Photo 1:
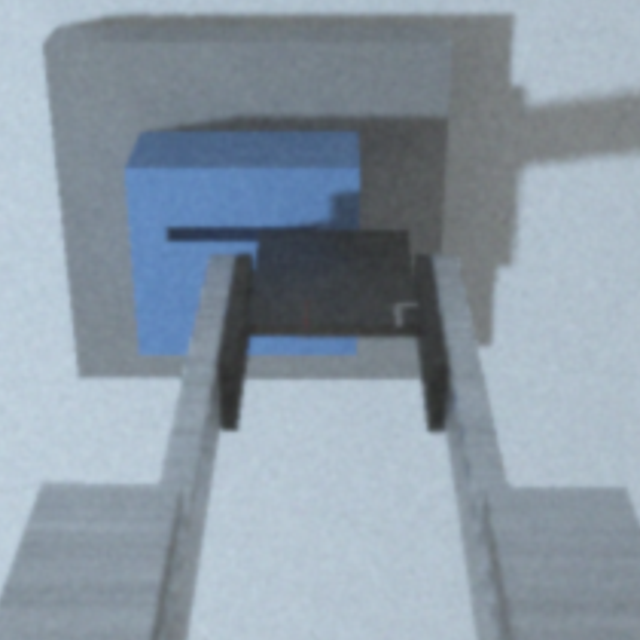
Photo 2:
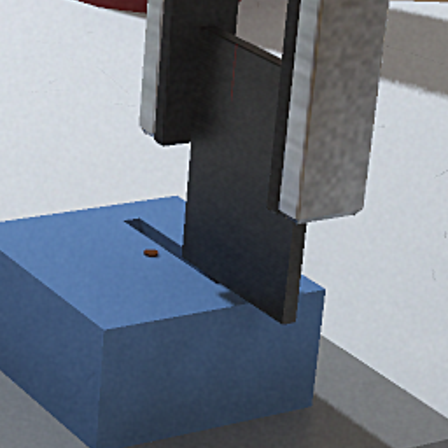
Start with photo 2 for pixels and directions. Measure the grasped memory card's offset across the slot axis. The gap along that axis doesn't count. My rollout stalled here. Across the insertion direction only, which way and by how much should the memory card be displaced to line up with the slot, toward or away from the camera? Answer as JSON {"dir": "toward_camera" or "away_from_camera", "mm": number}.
{"dir": "away_from_camera", "mm": 12.4}
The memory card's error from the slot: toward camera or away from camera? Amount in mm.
Toward camera, 12.4 mm.
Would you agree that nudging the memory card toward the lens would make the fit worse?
Yes
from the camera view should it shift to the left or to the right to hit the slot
to the left
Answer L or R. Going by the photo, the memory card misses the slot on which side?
R
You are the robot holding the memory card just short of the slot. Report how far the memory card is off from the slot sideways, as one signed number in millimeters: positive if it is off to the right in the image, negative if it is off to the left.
+8.4 mm
